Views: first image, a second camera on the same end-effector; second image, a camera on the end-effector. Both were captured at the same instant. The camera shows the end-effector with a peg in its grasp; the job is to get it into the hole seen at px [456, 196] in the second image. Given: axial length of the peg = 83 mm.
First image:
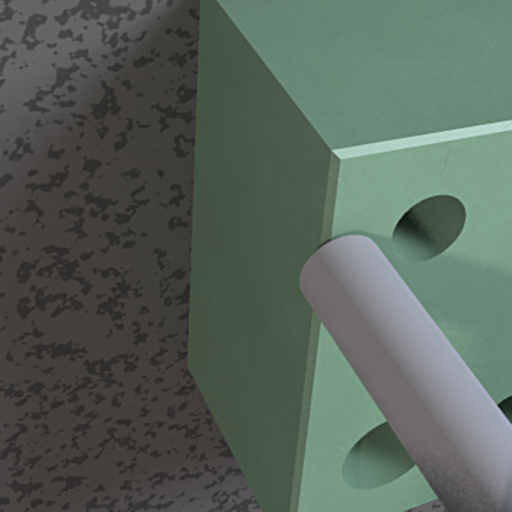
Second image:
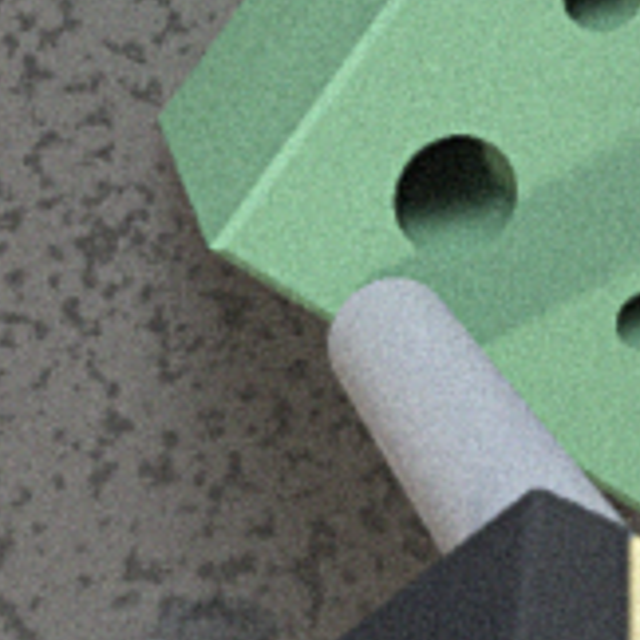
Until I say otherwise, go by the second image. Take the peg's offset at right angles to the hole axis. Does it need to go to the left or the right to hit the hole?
right
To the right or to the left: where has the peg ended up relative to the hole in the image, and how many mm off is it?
To the left, 6.6 mm
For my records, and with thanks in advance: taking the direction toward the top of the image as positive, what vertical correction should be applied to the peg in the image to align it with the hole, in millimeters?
+12.2 mm
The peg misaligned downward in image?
Yes
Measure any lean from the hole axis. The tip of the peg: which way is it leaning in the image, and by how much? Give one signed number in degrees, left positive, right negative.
2°
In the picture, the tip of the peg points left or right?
left
